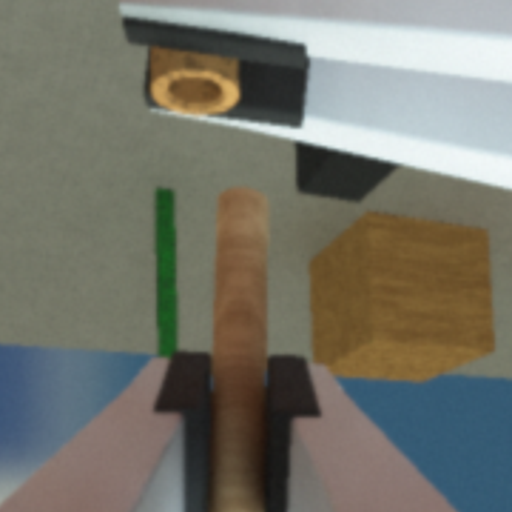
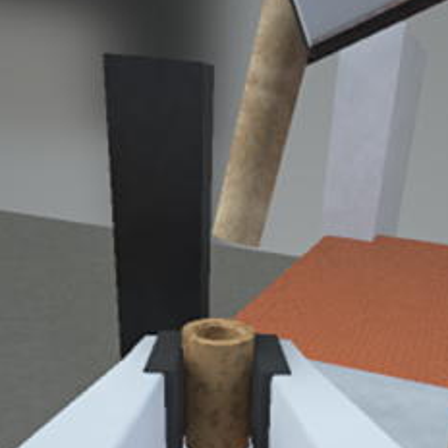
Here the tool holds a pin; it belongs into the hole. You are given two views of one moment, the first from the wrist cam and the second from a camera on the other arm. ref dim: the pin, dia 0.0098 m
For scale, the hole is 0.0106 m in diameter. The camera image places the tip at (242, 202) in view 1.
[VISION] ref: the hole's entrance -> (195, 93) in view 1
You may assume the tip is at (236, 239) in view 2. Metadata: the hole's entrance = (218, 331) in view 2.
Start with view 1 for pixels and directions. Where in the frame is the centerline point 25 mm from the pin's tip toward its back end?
(240, 321)
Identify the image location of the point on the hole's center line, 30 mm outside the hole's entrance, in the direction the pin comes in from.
(199, 243)
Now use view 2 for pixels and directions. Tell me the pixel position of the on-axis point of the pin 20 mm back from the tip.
(261, 134)
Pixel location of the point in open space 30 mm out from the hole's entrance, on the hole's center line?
(219, 197)
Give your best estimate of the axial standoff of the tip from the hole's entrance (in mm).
23.5 mm
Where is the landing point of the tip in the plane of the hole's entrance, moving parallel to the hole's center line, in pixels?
(233, 345)
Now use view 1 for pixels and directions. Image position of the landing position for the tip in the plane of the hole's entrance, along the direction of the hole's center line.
(239, 84)
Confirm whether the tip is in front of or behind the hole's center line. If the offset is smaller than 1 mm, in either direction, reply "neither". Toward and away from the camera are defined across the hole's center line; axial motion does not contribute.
In front
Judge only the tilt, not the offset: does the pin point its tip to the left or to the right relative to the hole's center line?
Right
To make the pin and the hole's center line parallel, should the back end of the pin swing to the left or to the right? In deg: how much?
Right, 3 degrees
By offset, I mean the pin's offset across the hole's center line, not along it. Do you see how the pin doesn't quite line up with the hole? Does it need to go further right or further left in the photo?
It needs to go further left.
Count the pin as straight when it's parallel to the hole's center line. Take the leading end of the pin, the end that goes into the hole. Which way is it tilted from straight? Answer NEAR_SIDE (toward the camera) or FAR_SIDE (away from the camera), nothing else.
FAR_SIDE
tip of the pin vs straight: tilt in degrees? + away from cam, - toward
+12°
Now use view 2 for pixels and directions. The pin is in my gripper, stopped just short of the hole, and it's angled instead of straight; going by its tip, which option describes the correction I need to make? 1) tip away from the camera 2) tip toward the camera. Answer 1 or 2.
1
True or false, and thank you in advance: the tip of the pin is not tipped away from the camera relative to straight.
True
